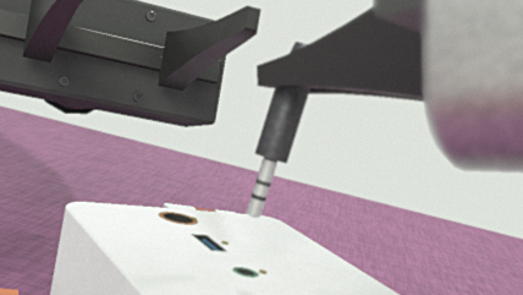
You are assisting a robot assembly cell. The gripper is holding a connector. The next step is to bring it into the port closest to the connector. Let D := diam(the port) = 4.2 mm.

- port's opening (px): (245, 272)
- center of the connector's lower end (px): (252, 216)
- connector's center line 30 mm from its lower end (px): (291, 90)
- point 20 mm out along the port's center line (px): (265, 191)
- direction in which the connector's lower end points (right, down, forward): [-0.29, 0.95, 0.12]
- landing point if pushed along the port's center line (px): (239, 273)

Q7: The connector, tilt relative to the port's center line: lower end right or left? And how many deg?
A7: left, 4°

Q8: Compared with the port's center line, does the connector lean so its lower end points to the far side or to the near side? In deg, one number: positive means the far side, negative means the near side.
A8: -5

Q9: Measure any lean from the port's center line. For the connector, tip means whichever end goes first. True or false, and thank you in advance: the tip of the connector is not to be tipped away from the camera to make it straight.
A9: False

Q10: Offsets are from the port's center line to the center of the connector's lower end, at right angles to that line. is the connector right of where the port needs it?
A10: no
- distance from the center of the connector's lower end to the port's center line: 2 mm
